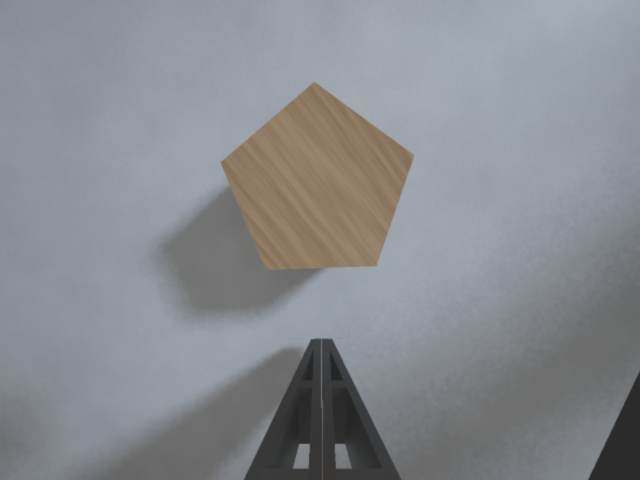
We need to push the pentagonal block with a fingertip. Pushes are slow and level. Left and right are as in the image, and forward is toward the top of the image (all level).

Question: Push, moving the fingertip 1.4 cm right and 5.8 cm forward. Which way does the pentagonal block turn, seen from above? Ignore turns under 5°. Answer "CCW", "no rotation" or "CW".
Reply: CCW

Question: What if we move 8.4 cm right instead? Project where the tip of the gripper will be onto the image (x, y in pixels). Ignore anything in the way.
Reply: [527, 356]
